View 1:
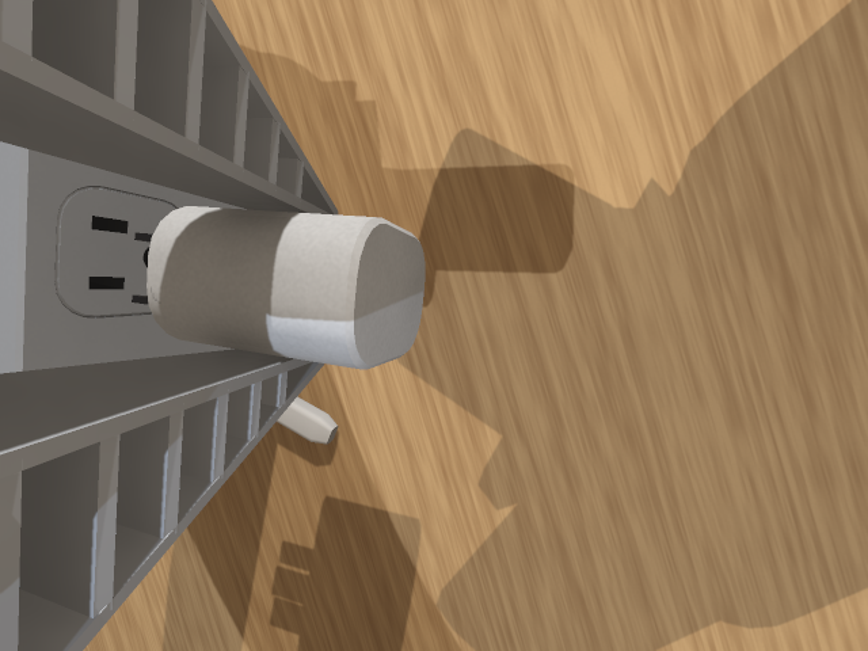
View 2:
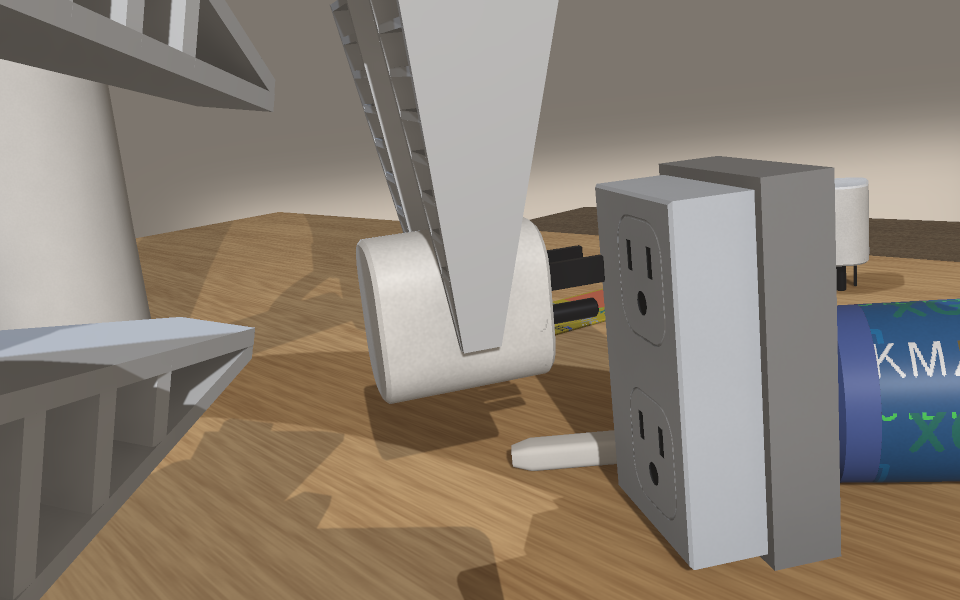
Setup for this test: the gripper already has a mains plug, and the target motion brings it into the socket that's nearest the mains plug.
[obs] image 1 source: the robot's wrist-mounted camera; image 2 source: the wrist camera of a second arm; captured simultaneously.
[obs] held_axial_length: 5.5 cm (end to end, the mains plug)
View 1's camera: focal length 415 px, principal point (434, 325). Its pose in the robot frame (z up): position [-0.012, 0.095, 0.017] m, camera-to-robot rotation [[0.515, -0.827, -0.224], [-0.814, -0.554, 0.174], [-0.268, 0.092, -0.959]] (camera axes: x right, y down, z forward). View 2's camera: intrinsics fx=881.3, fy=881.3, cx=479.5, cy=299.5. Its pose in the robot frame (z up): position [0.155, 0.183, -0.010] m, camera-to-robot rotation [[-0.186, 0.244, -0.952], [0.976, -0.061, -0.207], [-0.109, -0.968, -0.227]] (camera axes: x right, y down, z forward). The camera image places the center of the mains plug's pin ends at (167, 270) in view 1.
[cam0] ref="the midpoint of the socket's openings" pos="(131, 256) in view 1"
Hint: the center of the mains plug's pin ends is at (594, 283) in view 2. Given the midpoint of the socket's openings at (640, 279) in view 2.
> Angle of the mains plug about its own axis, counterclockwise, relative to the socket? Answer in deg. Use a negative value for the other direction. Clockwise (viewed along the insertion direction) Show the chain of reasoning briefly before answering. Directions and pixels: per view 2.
Across its tip, its midline runs from (591, 250) to (596, 315)
Matched to the socket, that would run from (591, 250) to (596, 316)
So it's rolled about 2° clockwise
Answer: -2

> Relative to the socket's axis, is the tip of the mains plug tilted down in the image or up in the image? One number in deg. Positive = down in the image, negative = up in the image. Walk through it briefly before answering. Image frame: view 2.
Tip at (594, 283)
50 mm back along its center line: (390, 318)
If it were straight, that would be at (388, 315)
The difference has a component of 4.1 px down in the image
At about 4.37 px/mm, that's 4.1 / 4.37 = 0.9 mm
Its rear end leans asin(0.9 / 50) = 1° that way, so its tip points up in the image
Answer: -1

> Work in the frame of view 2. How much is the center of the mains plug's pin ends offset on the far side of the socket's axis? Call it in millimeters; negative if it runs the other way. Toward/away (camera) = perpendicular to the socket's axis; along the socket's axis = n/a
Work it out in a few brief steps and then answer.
View 2: tip at (594, 283), socket at (640, 279)
View 1: tip at (167, 270), socket at (131, 256)
Let g be the gap along the axis, d the offset away from view 2's camera, and s the offset downward in view 2
s ≈ -0.8 mm
In view 2 it looks 10.9 mm out along the axis: 0.94 g + 0.35 d = 10.9
In view 1 it looks 1.6 mm across the axis (down is positive): 0.94 d - 0.35 s = 1.6
Solving: g = 11.1 mm, d = 1.4 mm
Answer: 1.4

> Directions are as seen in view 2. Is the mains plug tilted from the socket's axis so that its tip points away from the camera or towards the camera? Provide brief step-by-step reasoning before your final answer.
If it were straight, the mains plug would be seen about 73° from end-on
It's seen about 68° from end-on
Its rear end leans 73 - 68 = 5° towards the camera, so its tip points away from the camera
Answer: Away
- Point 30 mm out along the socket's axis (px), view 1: (240, 278)
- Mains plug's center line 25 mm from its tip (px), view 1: (263, 281)
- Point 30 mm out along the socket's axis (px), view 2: (520, 298)
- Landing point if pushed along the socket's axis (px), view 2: (637, 276)
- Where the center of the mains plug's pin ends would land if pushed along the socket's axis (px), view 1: (129, 262)

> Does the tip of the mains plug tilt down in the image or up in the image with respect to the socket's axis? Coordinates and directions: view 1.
Down

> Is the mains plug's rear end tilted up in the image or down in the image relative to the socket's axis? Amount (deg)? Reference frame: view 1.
4° up
